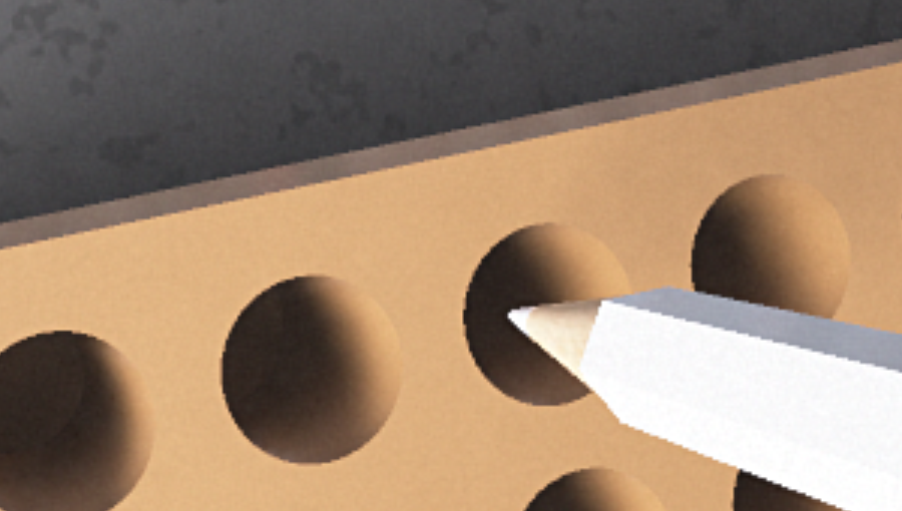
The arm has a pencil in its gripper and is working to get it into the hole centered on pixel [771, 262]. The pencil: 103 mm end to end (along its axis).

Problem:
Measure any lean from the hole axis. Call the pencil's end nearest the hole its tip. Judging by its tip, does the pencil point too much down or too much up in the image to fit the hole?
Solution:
up

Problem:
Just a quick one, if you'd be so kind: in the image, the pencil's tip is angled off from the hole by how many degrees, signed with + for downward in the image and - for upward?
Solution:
-2.0°

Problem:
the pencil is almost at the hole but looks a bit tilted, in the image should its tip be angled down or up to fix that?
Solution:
its tip should be angled down.

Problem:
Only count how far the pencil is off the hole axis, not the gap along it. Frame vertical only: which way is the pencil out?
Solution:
Toward the bottom

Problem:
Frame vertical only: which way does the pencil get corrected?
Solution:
Toward the top

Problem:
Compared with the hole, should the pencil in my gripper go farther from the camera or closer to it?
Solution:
It should go farther from the camera.

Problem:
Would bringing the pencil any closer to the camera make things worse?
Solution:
Yes
